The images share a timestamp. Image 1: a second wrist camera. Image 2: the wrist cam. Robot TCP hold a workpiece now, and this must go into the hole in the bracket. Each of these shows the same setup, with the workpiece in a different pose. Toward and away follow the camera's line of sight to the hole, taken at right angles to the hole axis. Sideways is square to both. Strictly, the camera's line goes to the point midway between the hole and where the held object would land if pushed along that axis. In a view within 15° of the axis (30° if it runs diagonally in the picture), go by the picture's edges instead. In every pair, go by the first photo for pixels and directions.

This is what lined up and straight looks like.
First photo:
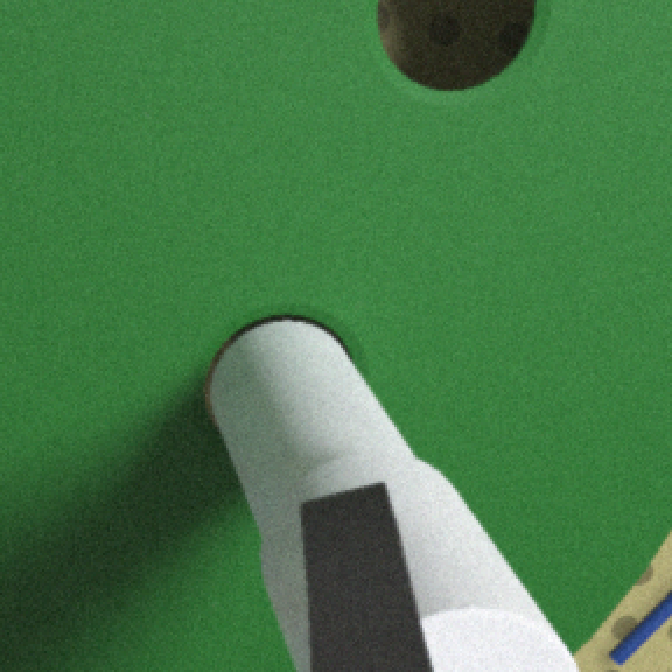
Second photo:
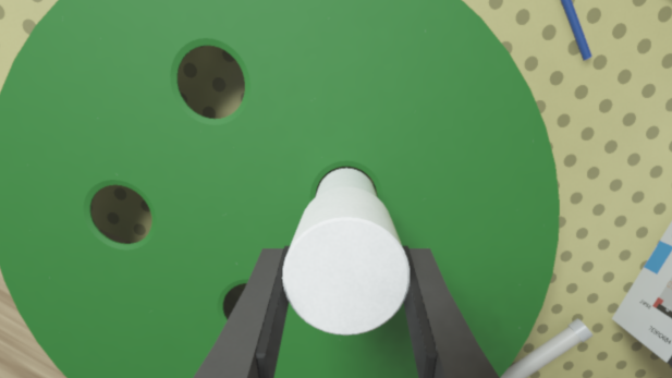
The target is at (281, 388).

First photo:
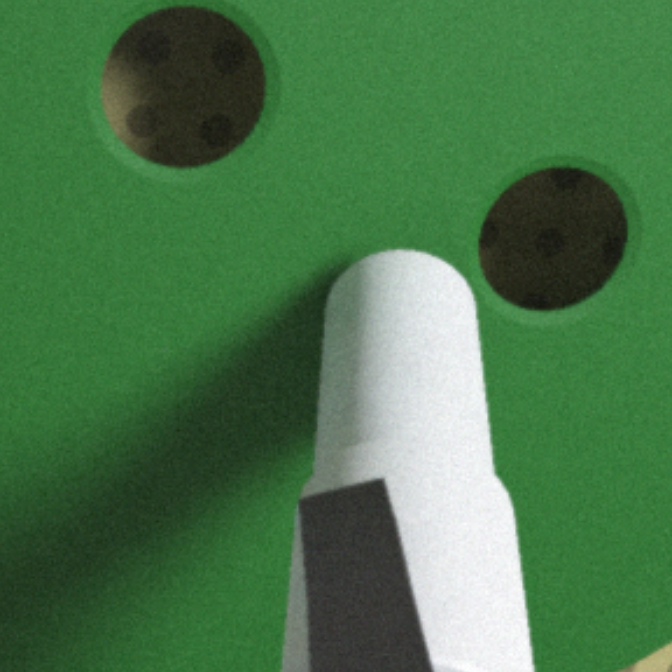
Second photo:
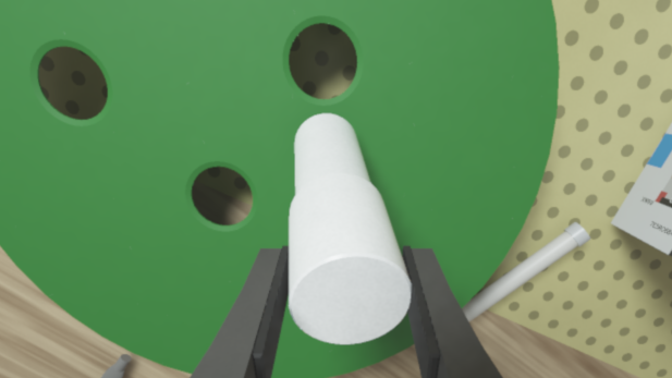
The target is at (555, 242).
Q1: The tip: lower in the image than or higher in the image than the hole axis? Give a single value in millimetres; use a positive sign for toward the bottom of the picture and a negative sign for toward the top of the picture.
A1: 8.5

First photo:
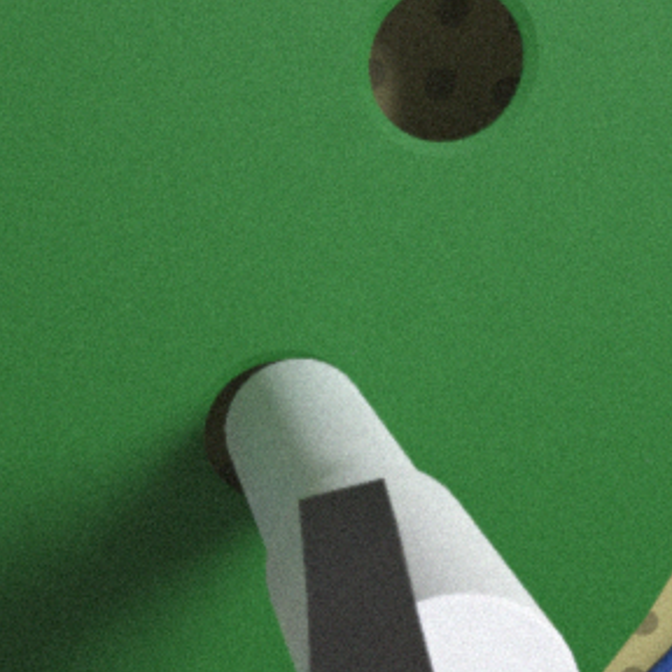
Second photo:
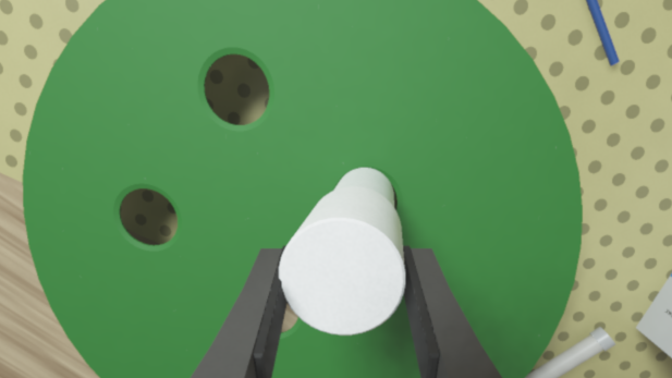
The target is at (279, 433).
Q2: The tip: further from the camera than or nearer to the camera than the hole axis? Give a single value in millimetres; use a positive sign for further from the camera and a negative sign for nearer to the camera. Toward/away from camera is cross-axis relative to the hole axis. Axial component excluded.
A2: -0.4

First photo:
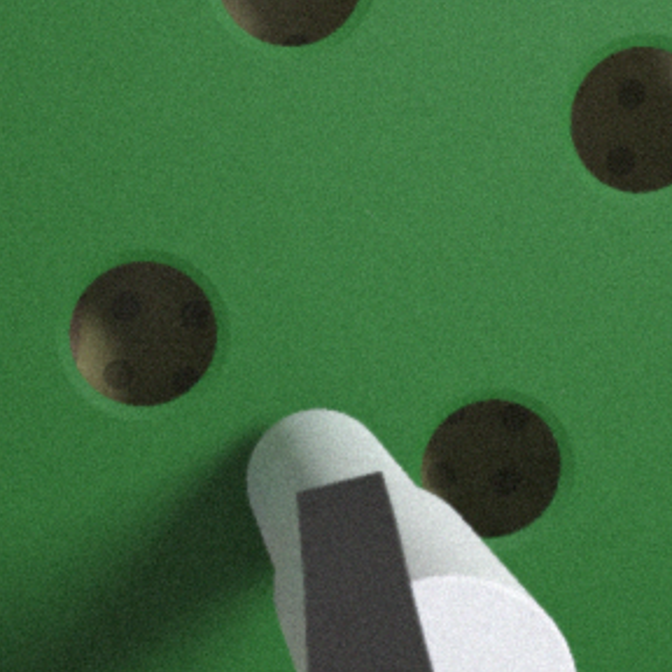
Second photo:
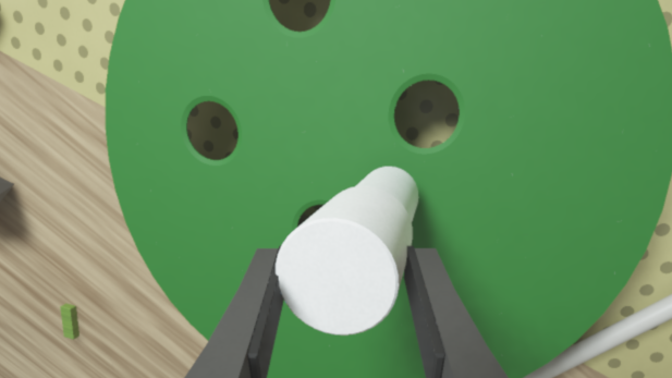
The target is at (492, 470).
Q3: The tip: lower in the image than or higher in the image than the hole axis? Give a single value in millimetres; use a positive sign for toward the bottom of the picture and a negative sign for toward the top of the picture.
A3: -1.8

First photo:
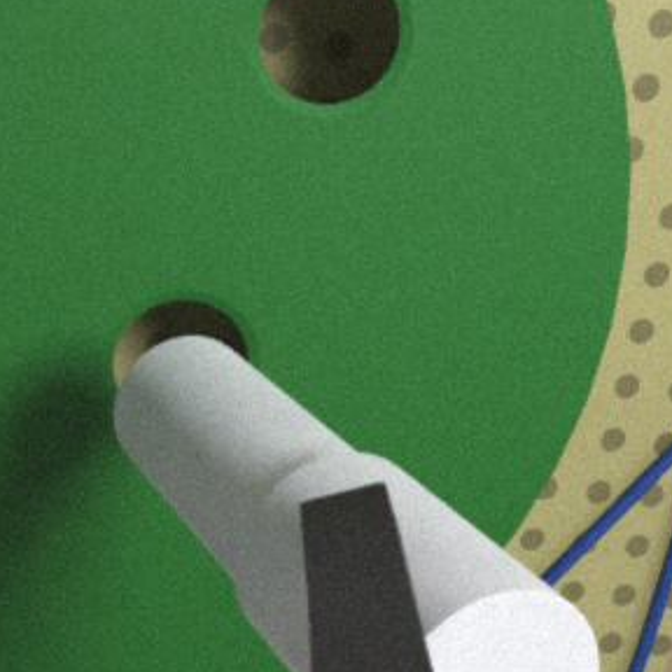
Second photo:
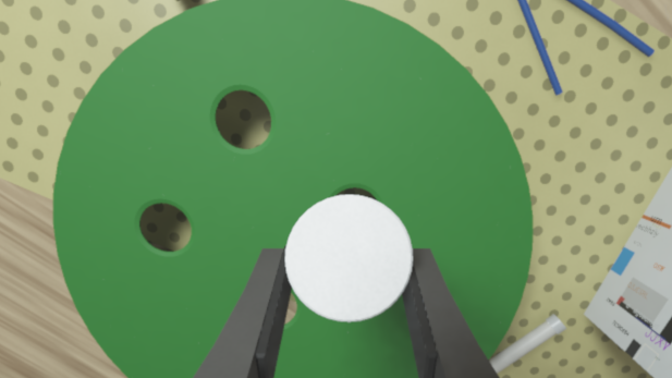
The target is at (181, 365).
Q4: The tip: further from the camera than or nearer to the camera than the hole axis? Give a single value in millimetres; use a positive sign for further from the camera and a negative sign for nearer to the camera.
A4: -7.2
